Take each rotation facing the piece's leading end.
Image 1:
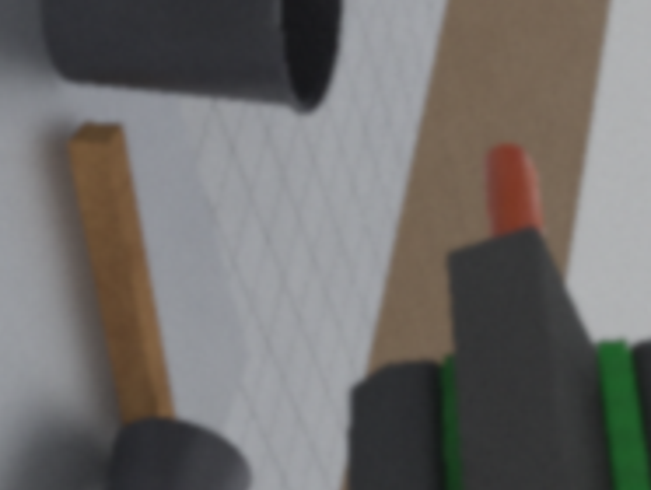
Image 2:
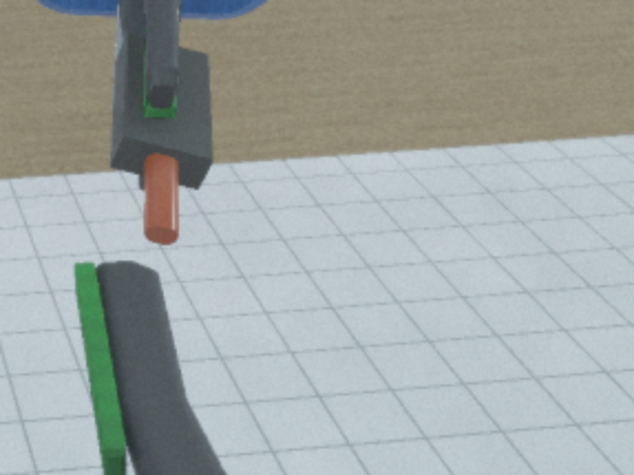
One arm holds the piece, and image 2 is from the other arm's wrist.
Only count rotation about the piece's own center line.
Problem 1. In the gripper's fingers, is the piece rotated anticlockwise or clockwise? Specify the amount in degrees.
15° clockwise
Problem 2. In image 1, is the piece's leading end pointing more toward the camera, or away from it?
away
